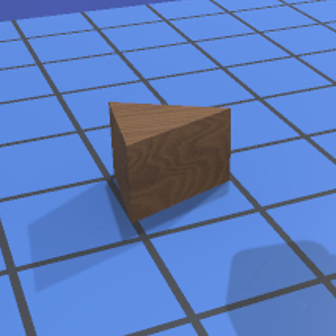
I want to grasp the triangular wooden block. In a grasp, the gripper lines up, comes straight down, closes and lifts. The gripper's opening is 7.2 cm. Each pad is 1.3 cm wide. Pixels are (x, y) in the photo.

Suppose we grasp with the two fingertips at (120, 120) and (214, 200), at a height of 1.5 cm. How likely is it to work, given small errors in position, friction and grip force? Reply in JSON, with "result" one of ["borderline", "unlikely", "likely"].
{"result": "likely"}
